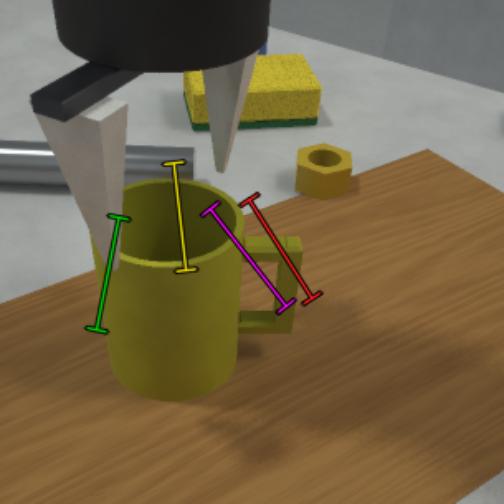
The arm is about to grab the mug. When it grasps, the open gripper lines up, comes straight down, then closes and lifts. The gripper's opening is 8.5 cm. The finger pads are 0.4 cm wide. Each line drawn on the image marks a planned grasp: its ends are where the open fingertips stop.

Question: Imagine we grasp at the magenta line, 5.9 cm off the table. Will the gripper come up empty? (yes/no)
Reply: no
